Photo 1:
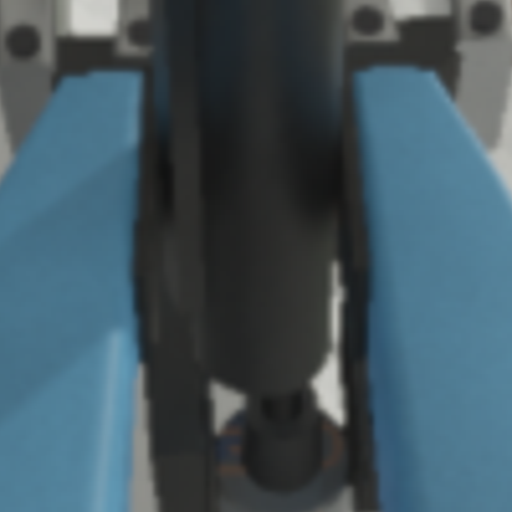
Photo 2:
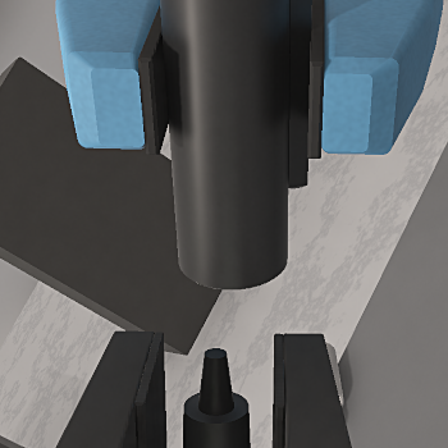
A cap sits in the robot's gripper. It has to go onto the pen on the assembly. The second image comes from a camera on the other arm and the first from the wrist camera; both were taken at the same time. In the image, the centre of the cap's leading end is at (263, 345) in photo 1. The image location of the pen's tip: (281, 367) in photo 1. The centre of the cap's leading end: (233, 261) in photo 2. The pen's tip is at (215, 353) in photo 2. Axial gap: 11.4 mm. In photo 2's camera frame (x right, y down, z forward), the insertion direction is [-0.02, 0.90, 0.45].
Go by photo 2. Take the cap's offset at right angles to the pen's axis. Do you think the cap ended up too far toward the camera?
No

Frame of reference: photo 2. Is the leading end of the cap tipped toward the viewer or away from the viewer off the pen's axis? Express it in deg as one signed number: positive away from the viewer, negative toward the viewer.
10

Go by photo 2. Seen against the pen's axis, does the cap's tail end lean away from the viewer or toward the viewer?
toward
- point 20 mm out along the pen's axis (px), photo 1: (281, 263)
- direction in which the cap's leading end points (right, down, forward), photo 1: [0.00, 0.76, 0.65]
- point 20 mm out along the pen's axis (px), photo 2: (213, 208)
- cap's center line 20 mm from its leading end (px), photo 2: (228, 116)
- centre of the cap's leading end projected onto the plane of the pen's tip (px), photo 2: (233, 339)
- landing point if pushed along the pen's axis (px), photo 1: (264, 401)

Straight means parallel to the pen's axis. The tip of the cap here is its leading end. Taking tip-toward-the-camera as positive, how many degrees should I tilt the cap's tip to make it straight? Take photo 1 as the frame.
-10 degrees

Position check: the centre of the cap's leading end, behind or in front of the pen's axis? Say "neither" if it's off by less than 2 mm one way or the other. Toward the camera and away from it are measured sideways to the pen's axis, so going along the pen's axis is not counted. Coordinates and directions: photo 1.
in front

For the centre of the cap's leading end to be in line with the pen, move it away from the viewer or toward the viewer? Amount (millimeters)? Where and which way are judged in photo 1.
4 mm away
